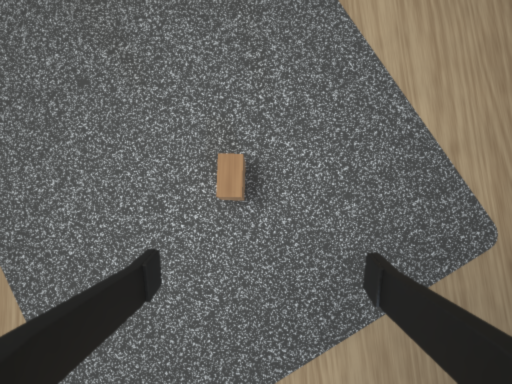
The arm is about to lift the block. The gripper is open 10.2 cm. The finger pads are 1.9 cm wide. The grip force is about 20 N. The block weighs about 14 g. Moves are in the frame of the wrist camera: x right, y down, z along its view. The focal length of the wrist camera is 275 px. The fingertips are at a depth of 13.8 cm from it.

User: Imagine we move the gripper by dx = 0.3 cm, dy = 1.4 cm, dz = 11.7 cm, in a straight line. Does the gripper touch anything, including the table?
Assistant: Yes

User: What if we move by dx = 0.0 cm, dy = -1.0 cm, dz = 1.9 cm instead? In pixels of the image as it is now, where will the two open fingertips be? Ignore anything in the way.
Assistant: (172, 240) and (351, 243)

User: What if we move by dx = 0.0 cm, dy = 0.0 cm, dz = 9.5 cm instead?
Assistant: (199, 236) and (319, 238)
